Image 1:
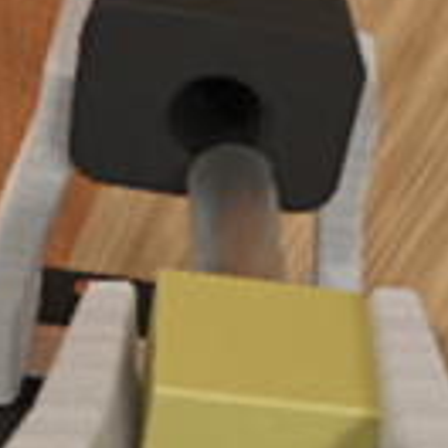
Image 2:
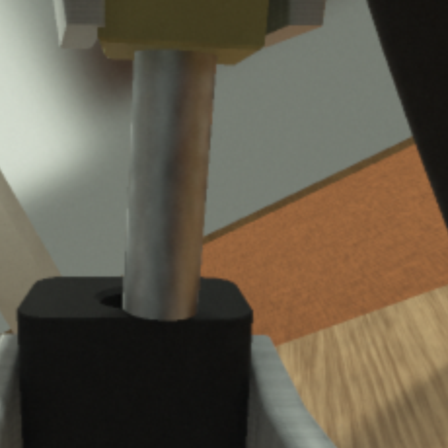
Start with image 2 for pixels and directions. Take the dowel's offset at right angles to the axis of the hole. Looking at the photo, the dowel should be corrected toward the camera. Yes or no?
No

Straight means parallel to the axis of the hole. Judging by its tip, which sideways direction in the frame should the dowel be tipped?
Right

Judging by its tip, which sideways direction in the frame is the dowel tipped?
Left

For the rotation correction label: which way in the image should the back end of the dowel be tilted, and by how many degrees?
Left, 3°

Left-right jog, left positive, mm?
3.6 mm

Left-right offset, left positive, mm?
-3.6 mm

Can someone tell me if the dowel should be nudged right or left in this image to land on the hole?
It should be nudged left.
